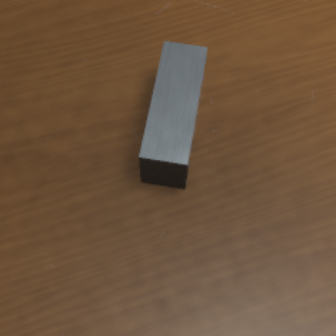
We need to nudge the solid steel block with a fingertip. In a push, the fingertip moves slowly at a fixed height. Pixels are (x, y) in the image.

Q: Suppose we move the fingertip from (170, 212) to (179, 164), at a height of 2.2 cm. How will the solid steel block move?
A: It slides along with almost no turn.
